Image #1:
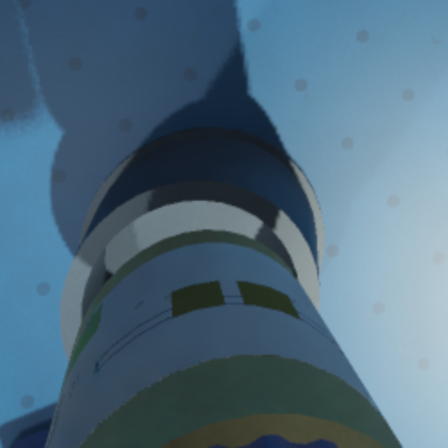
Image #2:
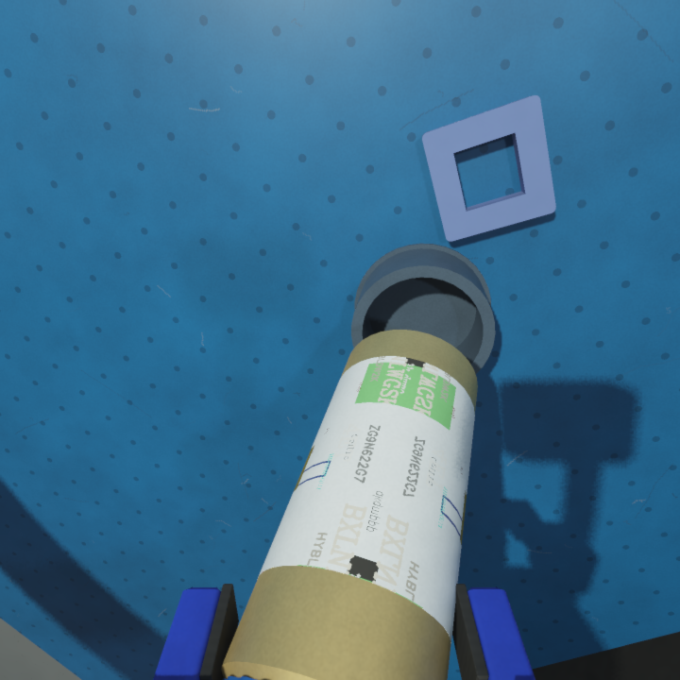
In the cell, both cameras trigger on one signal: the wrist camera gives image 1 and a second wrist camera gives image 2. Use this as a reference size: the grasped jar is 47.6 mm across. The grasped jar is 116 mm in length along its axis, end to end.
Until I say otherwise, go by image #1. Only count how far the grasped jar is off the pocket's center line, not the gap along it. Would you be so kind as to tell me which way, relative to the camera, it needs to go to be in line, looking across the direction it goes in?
Away from the camera
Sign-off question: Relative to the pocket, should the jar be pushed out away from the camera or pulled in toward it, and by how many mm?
Out away from the camera, 6 mm
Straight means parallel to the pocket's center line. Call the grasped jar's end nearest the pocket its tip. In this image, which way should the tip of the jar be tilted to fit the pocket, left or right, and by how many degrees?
Right, 5.4 degrees
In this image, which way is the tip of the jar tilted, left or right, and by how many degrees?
Left, 5.4 degrees
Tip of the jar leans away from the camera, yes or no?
Yes
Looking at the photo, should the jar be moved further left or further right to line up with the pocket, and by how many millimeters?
Further left, 3 mm
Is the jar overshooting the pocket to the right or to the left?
right
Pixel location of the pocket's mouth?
(192, 306)
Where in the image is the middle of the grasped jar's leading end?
(195, 356)
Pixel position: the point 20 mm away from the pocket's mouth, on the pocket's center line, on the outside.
(181, 361)
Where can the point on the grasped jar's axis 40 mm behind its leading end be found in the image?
(206, 437)
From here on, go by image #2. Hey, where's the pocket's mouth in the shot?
(421, 334)
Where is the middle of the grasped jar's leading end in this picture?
(410, 377)
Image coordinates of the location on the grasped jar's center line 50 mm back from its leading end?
(380, 496)
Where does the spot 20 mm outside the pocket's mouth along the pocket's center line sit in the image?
(421, 356)
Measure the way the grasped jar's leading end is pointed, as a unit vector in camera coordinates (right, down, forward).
[0.28, -0.64, 0.72]
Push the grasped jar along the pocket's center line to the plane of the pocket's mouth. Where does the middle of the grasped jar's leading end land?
(411, 345)
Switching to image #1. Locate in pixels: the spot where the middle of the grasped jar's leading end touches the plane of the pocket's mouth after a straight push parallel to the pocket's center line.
(208, 283)
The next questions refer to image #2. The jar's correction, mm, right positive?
4 mm
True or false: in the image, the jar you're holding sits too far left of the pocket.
True
